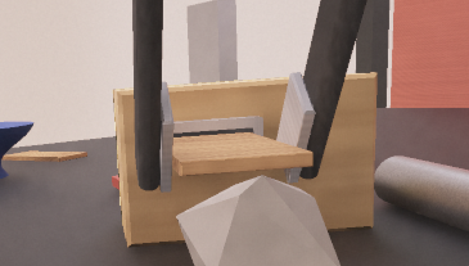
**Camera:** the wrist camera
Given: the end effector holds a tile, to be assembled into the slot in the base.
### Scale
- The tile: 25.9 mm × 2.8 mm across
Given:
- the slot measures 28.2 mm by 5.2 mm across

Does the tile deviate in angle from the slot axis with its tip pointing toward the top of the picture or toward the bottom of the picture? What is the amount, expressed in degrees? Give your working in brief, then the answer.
Tip at [202, 140]
50 mm back along its center line: [241, 161]
If it were straight, that would be at [240, 161]
The difference has a component of 0.2 px toward the top of the picture
At about 5.02 px/mm, that's 0.2 / 5.02 = 0.0 mm
Its tail end leans asin(0.0 / 50) = 0° that way
Answer: 0°
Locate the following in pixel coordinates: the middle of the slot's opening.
[201, 140]
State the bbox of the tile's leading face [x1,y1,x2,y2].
[154, 132, 249, 149]
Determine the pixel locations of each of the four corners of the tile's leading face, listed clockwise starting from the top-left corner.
[154, 139], [249, 132], [249, 142], [154, 149]
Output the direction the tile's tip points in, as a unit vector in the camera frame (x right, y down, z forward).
[-0.04, -0.26, 0.96]
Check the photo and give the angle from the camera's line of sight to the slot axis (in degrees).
10
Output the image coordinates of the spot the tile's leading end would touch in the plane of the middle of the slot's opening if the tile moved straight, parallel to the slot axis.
[202, 140]
